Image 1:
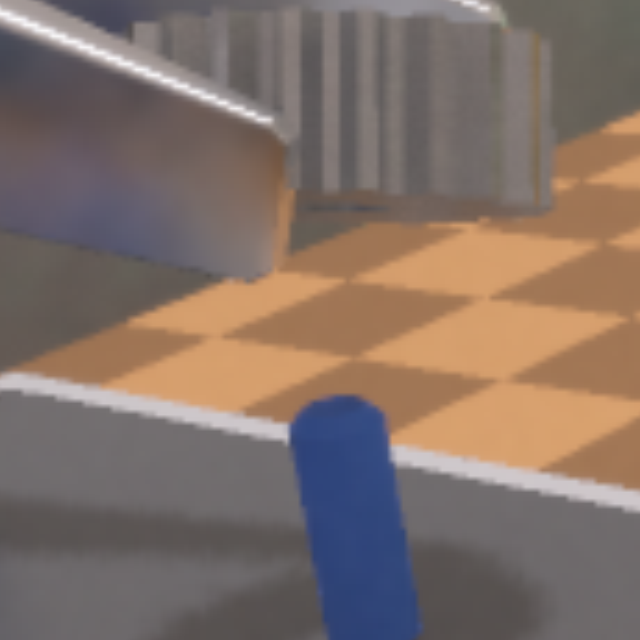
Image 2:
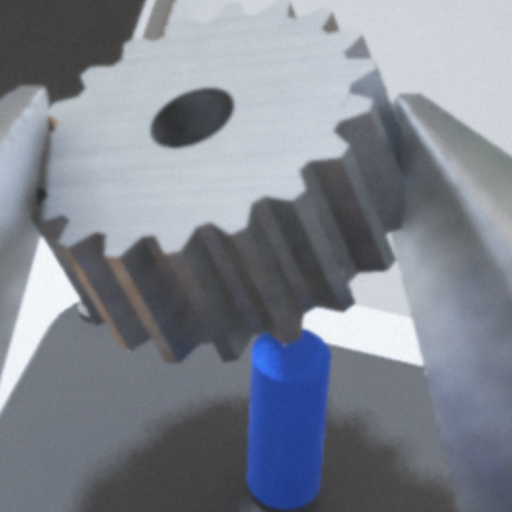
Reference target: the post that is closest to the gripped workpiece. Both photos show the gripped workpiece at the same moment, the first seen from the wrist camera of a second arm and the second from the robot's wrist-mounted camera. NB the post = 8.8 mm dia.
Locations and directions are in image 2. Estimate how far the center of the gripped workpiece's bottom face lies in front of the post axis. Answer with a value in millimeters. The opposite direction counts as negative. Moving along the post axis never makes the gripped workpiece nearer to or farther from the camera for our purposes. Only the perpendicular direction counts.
-0.4
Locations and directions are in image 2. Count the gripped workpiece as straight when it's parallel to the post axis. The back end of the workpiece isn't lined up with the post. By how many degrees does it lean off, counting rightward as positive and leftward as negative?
-21°
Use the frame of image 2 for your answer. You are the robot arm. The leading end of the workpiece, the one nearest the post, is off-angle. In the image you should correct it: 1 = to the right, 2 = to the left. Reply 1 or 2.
2
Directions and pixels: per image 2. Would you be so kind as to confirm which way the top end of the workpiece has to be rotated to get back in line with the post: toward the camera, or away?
Away
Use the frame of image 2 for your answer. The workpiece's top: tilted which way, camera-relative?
Toward the camera.
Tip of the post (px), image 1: [333, 406]
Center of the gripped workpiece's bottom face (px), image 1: [340, 208]
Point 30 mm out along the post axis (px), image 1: [274, 81]
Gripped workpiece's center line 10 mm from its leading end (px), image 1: [340, 96]
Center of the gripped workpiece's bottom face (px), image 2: [243, 222]
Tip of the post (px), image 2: [291, 343]
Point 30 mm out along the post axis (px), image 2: [305, 128]
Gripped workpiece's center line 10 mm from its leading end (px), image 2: [209, 154]
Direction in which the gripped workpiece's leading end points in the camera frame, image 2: [0.39, 0.76, 0.52]
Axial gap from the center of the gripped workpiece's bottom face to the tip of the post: 16.9 mm
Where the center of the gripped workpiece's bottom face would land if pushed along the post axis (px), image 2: [239, 337]
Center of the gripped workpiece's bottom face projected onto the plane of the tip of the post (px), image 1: [371, 384]
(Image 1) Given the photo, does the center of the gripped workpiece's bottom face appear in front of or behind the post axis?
Behind
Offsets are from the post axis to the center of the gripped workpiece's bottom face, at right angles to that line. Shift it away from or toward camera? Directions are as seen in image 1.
Toward
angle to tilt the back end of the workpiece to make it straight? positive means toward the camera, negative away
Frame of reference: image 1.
+19°
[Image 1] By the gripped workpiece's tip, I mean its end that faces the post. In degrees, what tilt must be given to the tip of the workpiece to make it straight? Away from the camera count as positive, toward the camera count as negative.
+19°
